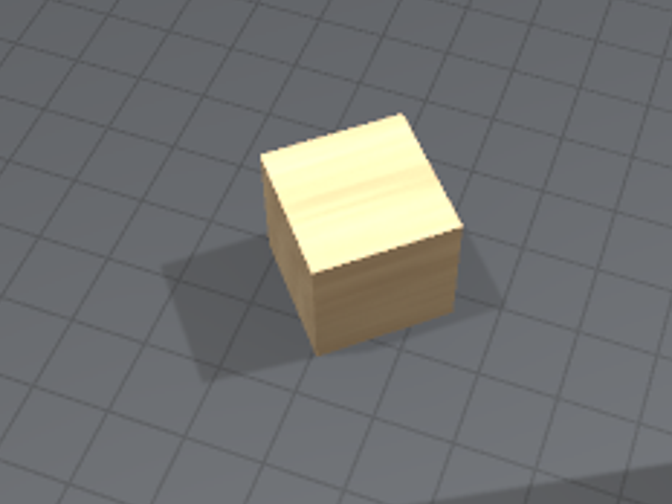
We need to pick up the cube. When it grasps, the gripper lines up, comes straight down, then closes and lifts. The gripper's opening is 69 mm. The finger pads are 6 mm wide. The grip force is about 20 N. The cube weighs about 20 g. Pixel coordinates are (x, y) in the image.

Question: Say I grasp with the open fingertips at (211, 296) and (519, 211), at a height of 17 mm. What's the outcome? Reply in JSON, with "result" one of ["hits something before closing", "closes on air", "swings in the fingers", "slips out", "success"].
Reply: {"result": "success"}
